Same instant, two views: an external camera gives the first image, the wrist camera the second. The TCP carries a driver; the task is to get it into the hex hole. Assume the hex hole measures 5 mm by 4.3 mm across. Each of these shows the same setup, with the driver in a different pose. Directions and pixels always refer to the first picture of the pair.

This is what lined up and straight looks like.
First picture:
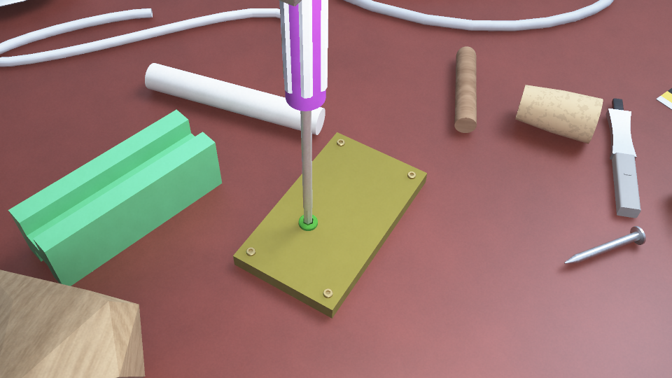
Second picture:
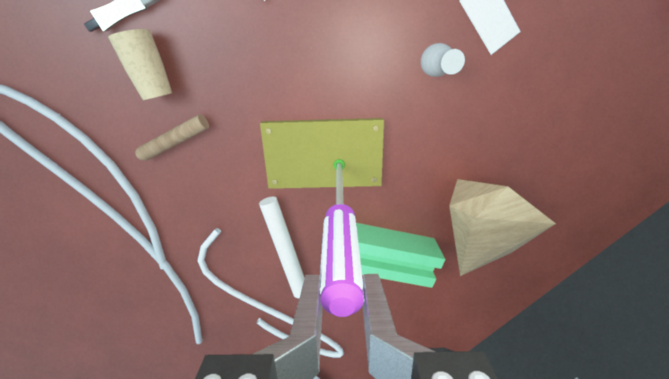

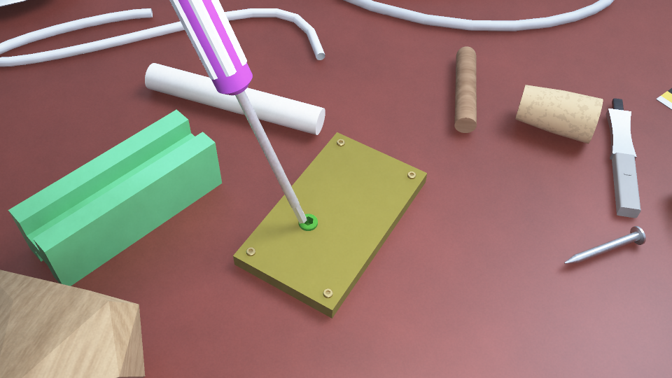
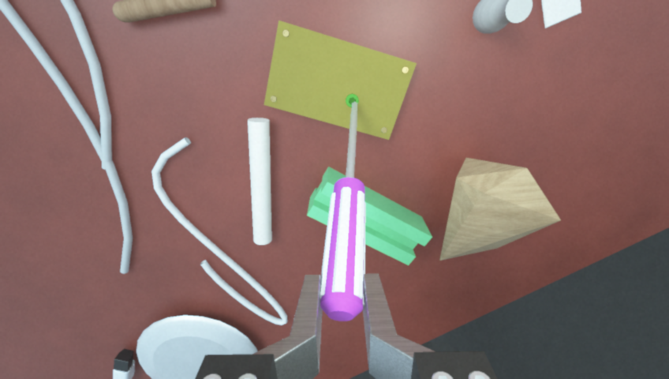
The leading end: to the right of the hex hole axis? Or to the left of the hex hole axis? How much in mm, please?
2.2 mm left
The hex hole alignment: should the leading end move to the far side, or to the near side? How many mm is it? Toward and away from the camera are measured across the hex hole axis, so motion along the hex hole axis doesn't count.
0.9 mm to the far side
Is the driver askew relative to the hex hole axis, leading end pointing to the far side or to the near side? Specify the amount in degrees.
11° to the near side
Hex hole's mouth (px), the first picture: [308, 220]
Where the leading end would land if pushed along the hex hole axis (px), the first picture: [303, 222]
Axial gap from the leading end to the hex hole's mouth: 1.4 mm

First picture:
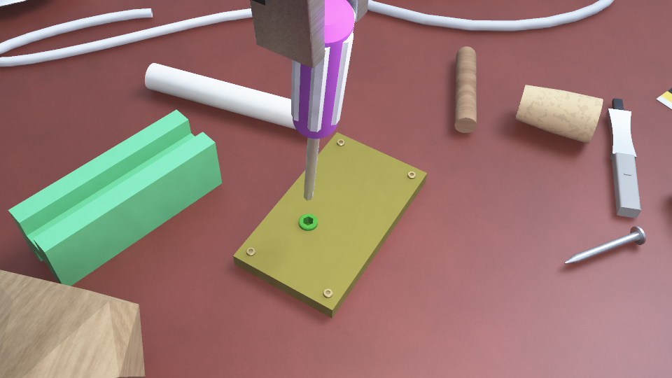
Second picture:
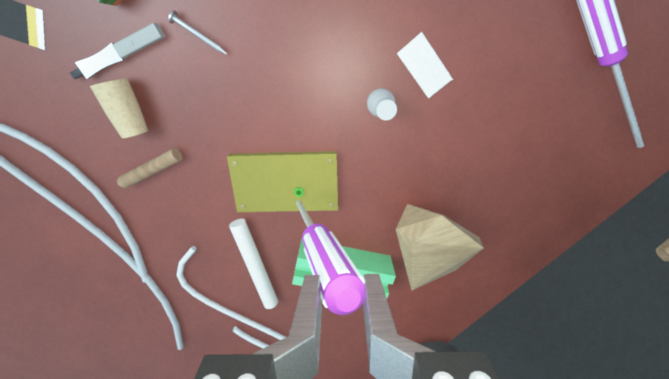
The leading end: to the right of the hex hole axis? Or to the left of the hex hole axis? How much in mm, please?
0.3 mm right
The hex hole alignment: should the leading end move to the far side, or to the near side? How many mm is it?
3.3 mm to the far side
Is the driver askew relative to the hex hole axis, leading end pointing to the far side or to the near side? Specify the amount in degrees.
19° to the far side
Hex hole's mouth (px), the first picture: [308, 220]
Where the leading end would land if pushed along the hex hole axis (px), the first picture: [308, 226]
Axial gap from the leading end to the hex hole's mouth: 21.6 mm

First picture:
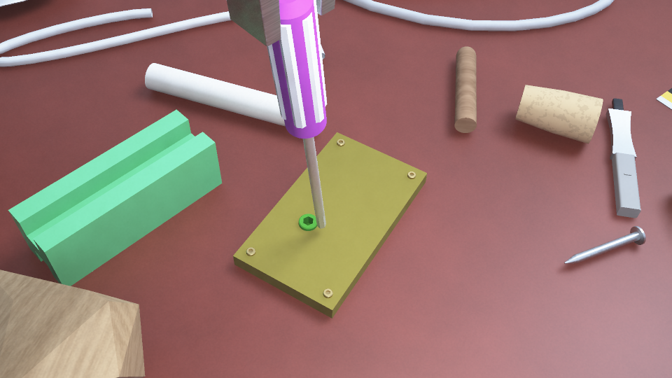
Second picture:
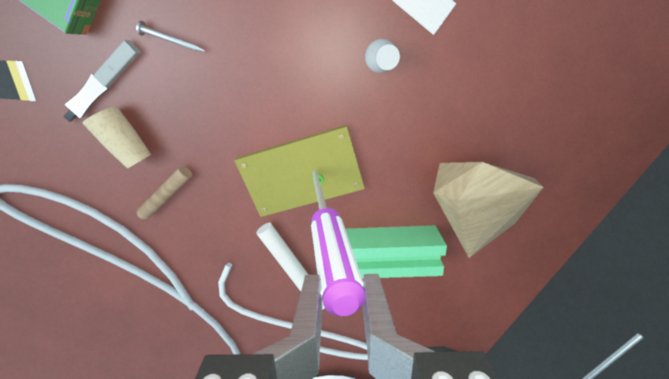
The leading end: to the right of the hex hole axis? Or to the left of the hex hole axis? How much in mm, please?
5.9 mm right
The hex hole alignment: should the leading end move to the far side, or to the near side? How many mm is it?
3.8 mm to the far side
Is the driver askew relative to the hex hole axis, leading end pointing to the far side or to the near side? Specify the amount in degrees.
7° to the far side
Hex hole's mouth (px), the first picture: [308, 220]
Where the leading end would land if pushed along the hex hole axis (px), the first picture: [321, 227]
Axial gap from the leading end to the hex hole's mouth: 1.9 mm

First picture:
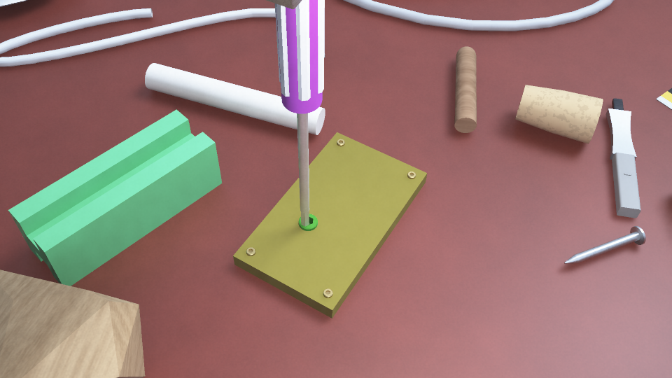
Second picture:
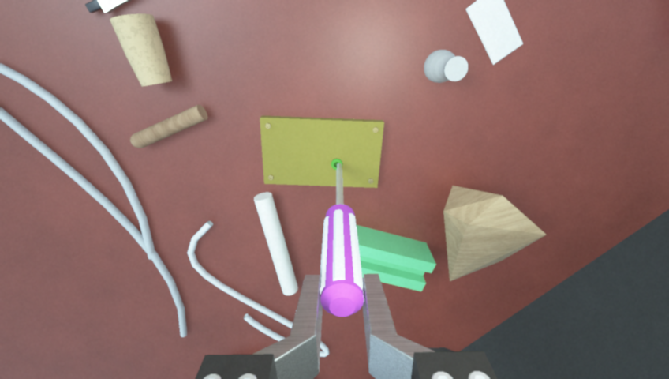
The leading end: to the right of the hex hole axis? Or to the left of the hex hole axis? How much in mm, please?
1.3 mm left
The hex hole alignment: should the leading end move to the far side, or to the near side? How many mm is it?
1.3 mm to the far side
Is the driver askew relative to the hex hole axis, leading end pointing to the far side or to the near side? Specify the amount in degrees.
0°
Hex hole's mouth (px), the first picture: [308, 220]
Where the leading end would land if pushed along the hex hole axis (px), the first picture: [305, 223]
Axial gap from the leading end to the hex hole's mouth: 0.2 mm

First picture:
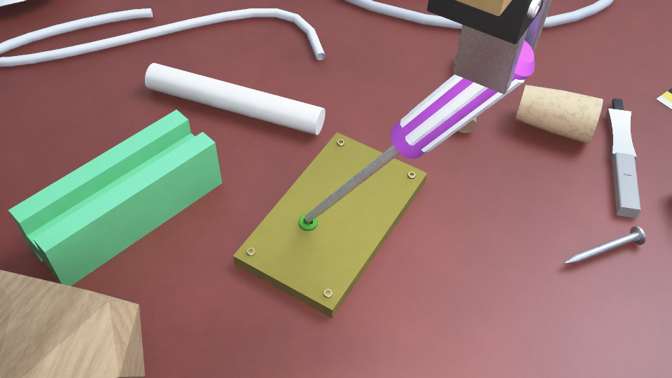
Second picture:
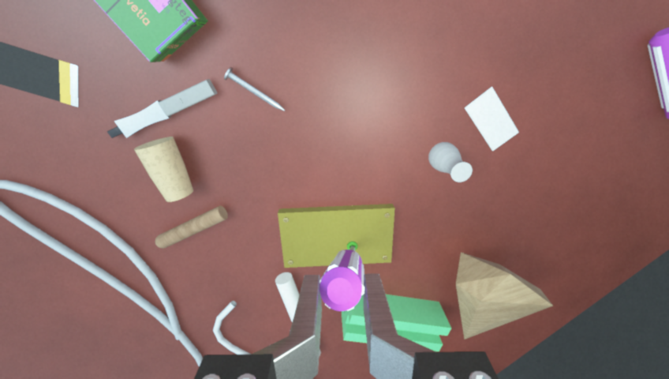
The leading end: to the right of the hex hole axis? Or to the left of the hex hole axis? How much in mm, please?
0.0 mm
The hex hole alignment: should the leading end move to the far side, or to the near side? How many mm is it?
0.0 mm
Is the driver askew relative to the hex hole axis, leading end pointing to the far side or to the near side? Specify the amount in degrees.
12° to the far side
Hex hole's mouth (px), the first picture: [308, 220]
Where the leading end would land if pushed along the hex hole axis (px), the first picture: [308, 220]
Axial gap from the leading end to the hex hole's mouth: 1.6 mm
